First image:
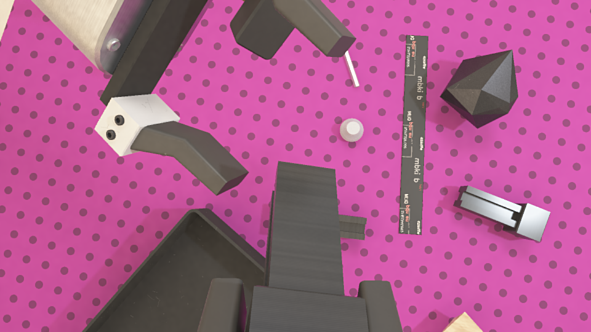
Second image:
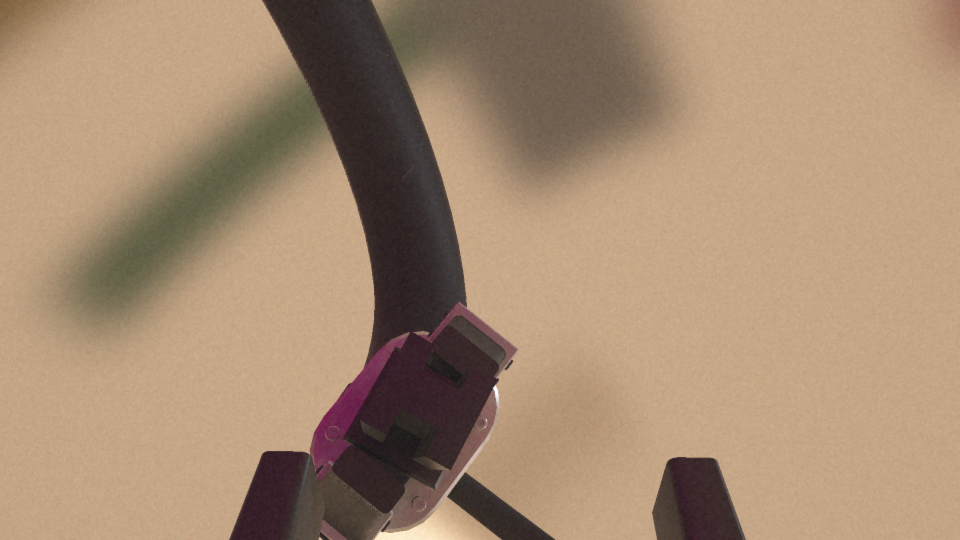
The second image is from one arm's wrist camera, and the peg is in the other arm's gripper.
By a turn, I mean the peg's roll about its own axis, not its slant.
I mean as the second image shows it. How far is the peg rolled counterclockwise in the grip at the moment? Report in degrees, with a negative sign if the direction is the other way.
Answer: 9.9
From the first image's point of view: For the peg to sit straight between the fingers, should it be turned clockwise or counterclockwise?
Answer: Counterclockwise
